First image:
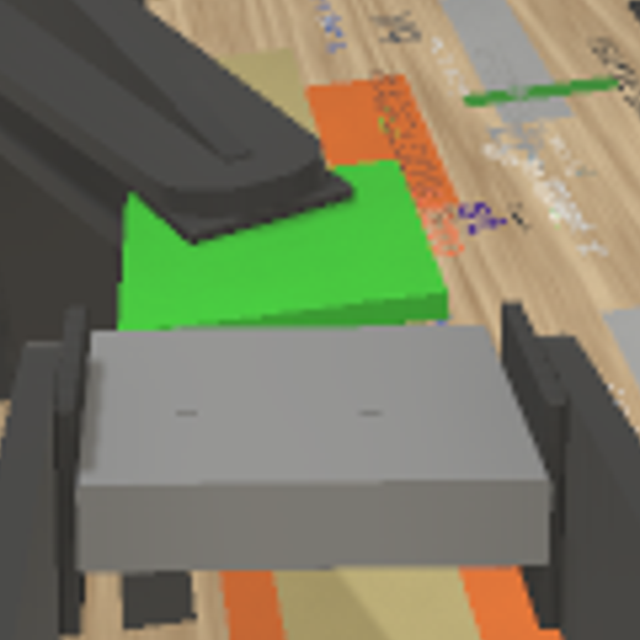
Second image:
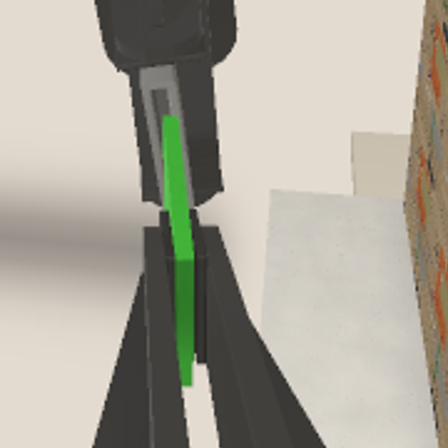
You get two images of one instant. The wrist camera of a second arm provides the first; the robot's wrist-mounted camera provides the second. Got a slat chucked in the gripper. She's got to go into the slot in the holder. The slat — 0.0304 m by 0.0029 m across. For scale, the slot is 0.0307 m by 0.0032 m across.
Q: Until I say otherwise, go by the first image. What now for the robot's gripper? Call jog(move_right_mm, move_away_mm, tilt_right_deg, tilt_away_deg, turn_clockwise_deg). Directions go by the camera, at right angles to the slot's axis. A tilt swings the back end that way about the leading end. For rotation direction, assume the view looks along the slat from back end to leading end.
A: jog(0.0, 0.1, 0, 0, -7)
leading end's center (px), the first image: (284, 325)
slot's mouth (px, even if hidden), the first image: (289, 365)
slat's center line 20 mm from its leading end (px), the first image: (272, 244)
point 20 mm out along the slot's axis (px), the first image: (276, 275)
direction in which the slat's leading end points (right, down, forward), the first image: [0.01, 0.18, -0.98]
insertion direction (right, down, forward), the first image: [0.01, 0.18, -0.98]
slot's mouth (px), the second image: (168, 149)
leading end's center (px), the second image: (170, 175)
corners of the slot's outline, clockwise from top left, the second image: (151, 91), (166, 89), (185, 203), (170, 205)
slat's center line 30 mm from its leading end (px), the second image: (181, 293)
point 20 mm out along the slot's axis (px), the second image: (174, 217)
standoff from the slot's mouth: 8.1 mm
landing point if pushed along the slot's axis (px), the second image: (168, 149)
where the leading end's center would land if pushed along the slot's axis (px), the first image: (290, 364)
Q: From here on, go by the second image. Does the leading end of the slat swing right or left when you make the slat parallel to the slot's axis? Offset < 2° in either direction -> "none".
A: none
